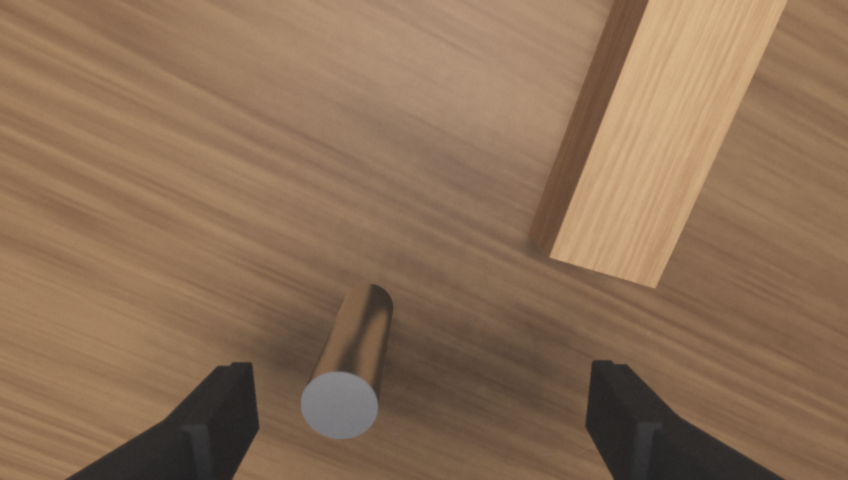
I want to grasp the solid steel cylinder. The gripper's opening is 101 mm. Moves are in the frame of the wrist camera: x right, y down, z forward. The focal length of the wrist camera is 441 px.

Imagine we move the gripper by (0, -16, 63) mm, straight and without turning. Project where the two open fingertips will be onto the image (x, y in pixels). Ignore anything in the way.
(309, 309) and (535, 308)

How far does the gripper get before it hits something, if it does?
All the way

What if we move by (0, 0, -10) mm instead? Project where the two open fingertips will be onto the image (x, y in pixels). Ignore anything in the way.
(243, 408) and (600, 406)

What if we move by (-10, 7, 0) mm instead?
(223, 417) and (554, 415)
